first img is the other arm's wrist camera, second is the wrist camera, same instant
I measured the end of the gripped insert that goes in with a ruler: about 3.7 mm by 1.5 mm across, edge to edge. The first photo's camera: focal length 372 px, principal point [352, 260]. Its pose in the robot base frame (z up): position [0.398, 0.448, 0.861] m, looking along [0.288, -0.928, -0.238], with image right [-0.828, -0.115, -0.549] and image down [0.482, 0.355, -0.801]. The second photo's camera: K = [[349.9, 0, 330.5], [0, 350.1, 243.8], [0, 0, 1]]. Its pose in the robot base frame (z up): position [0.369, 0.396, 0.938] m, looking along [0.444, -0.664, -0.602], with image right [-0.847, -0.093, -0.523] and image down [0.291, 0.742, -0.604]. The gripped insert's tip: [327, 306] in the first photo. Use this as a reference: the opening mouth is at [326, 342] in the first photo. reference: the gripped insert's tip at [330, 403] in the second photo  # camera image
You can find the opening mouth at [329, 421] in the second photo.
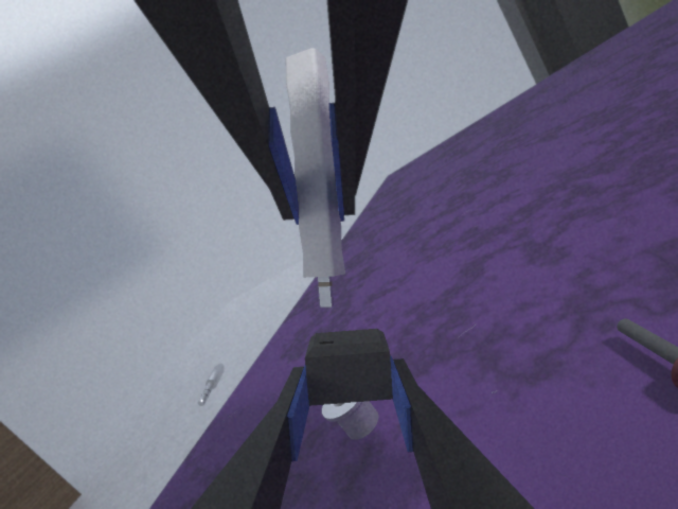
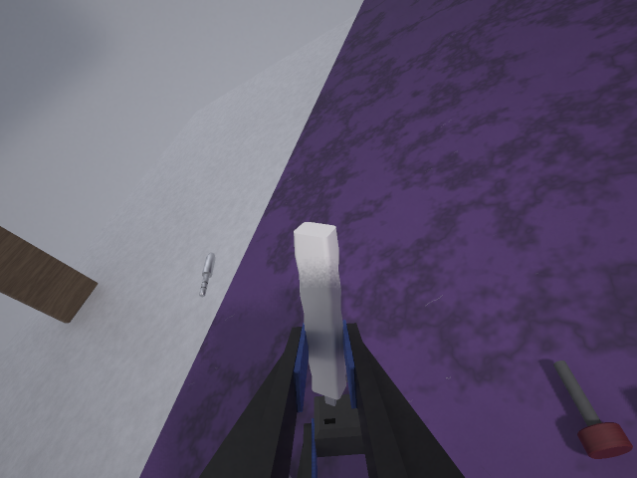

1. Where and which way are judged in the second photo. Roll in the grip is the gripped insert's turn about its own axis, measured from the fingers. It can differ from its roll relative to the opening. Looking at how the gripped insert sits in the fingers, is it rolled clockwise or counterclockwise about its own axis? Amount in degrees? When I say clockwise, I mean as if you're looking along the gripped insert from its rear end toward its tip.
Clockwise, 27°

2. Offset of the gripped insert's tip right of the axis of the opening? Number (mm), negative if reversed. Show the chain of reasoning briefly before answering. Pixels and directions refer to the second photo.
Tip at [330, 403], opening at [329, 421]
Gap along the axis ≈ 10.3 mm
Pushed straight in, it lands at [332, 418]
Its miss has a component of 2.8 px right
Scale that way ≈ 2.68 px/mm
Offset = 2.8 / 2.68 = 1.0 mm
So: 1.0

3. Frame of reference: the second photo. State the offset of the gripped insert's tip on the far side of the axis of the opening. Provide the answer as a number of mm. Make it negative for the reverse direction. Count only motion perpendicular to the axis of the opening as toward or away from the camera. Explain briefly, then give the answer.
The second photo: tip at [330, 403], opening at [329, 421]
The first photo: tip at [327, 306], opening at [326, 342]
Let g be the gap along the axis, d the offset away from the second photo's camera, and s the offset to the right in the second photo
s ≈ 1.0 mm
In the second photo it looks 5.7 mm out along the axis: 0.48 g + 0.88 d - 0.01 s = 5.7
In the first photo it looks 10.0 mm out along the axis: 0.95 g + 0.33 d - 0.01 s = 10.0
Solving: g = 10.2 mm, d = 0.9 mm
So: 0.9

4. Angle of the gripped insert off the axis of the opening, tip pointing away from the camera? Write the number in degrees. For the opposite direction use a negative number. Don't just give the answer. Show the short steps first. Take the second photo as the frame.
Tip at [330, 403]
50 mm back along its center line: [320, 290]
If it were straight, that would be at [322, 300]
The difference has a component of 11.0 px away from the camera
At about 2.42 px/mm, that's 11.0 / 2.42 = 4.5 mm
Its rear end leans asin(4.5 / 50) = 5° that way, so its tip points toward the camera
So: -5

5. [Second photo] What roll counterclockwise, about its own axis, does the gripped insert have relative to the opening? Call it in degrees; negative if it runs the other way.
-27

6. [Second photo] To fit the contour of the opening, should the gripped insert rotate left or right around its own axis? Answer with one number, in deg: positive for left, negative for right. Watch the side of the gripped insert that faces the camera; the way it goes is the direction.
-27

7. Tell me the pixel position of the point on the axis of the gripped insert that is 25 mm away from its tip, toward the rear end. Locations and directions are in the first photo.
[319, 218]

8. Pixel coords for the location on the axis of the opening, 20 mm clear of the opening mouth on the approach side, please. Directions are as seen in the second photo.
[326, 389]

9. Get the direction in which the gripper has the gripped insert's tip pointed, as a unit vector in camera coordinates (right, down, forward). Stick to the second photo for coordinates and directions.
[0.06, 0.87, 0.49]

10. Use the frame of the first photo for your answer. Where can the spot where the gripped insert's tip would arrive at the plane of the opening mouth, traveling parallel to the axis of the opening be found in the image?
[330, 341]

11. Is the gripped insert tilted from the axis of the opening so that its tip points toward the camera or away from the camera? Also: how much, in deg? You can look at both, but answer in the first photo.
Toward, 5°

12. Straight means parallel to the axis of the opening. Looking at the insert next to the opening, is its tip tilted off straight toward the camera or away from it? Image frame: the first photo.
Its tip is tilted off toward the camera.
